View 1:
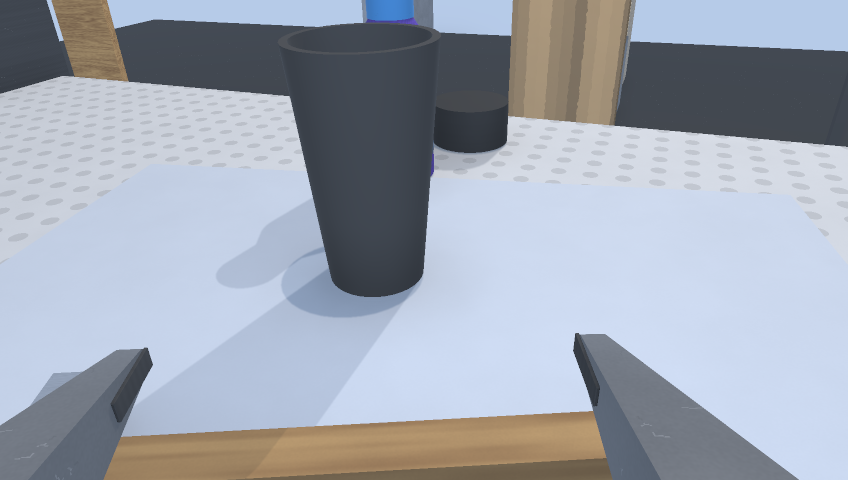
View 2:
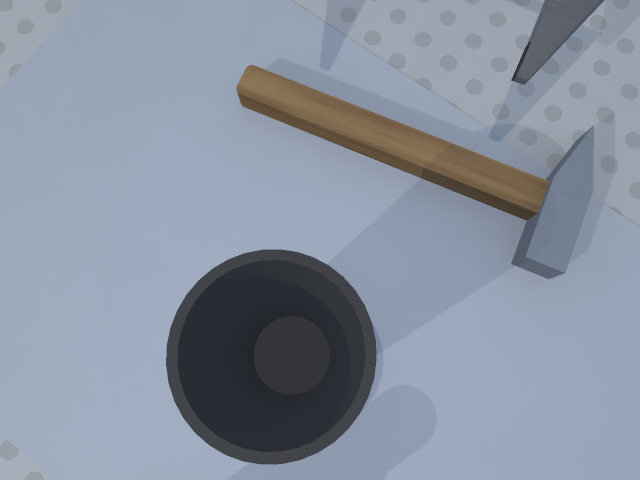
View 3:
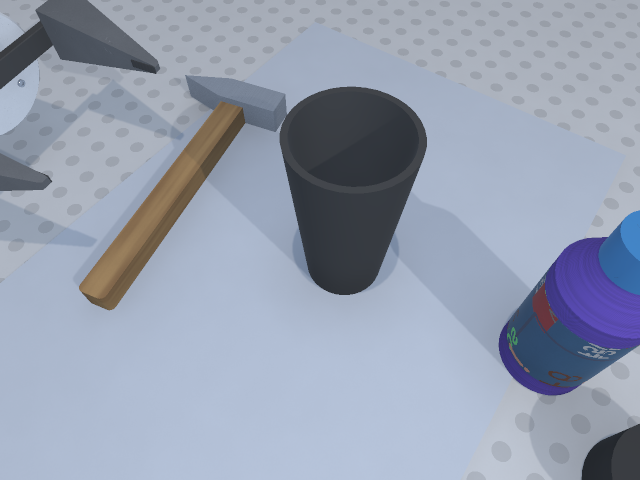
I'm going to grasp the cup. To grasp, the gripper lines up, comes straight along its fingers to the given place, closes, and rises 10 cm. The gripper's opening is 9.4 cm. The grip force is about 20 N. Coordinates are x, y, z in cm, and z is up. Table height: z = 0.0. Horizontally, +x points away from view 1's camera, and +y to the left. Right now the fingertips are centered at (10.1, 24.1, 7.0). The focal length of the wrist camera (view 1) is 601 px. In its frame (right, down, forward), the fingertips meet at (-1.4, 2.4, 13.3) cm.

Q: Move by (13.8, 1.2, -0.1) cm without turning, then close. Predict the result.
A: It's held firmly, and lifts cleanly.

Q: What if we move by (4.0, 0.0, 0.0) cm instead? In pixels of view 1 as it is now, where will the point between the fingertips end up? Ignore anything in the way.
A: (375, 255)

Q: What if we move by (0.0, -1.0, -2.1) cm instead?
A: (410, 415)

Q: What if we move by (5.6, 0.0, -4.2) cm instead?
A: (386, 339)

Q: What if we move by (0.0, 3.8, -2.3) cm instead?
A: (214, 426)
